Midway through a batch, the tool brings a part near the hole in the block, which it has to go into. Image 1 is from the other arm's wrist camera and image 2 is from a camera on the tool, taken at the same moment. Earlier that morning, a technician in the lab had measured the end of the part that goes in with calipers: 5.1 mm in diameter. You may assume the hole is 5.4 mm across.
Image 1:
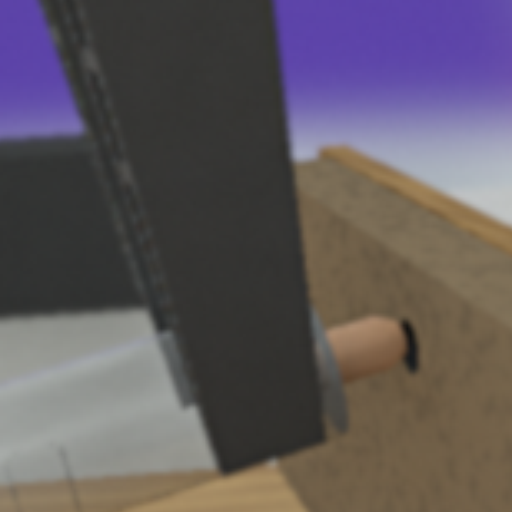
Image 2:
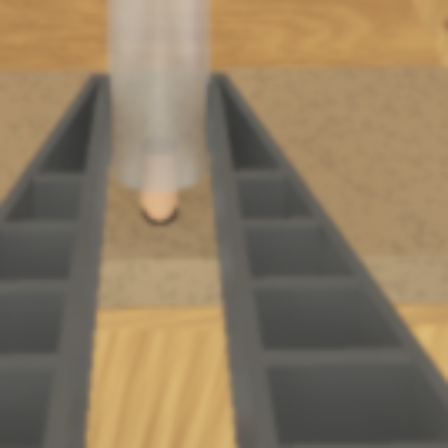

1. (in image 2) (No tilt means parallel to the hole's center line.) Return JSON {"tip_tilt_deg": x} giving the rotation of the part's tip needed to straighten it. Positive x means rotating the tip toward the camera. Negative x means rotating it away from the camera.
{"tip_tilt_deg": -10}
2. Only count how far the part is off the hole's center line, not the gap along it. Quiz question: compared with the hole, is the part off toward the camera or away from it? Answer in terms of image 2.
Toward it
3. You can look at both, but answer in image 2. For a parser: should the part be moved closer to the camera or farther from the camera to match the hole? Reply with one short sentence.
It should be moved farther from the camera.
